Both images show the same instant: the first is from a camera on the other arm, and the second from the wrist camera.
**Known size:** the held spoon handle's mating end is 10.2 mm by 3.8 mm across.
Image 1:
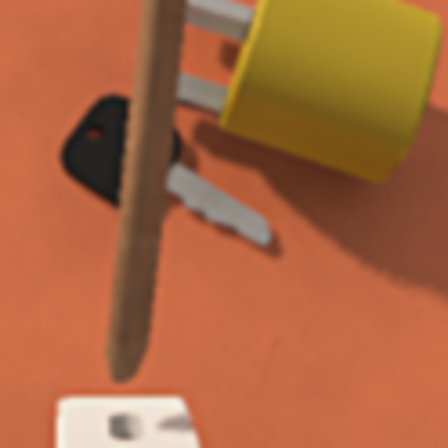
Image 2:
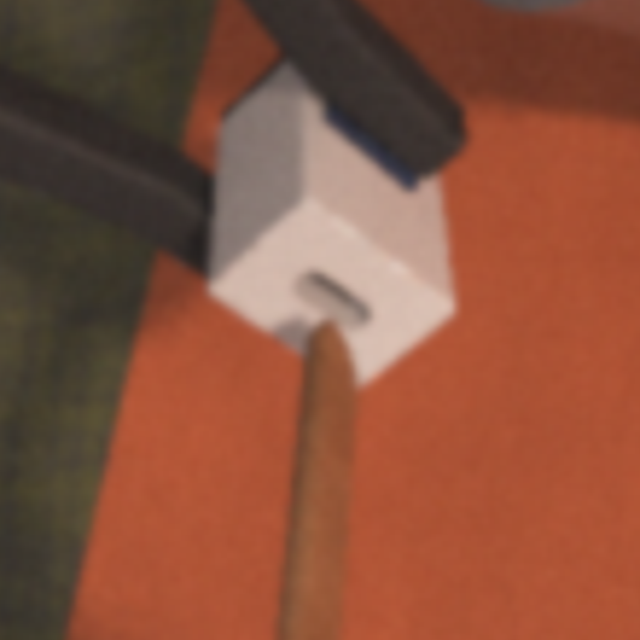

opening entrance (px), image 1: (126, 426)
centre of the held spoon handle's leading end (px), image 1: (124, 377)
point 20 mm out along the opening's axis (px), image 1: (128, 286)
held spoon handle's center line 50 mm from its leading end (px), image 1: (164, 8)
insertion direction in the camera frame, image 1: [0.00, 0.97, 0.23]
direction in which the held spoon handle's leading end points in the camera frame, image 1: [-0.10, 0.97, 0.24]
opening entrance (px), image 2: (332, 301)
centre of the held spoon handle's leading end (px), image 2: (334, 337)
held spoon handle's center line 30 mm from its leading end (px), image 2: (318, 534)
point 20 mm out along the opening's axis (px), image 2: (335, 413)
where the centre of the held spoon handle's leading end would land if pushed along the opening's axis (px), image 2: (333, 298)
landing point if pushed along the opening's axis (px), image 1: (123, 427)
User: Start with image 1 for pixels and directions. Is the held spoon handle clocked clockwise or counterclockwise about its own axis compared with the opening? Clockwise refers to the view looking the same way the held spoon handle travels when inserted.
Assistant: clockwise
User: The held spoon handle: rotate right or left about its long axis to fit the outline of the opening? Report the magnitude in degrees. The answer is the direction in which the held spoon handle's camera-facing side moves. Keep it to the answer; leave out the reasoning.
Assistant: right, 24°
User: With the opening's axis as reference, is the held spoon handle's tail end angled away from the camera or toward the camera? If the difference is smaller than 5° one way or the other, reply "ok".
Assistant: ok
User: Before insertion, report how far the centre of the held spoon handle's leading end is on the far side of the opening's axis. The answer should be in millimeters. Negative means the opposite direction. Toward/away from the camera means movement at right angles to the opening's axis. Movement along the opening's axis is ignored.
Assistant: -0.3
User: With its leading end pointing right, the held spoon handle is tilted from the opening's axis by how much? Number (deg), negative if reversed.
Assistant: -5
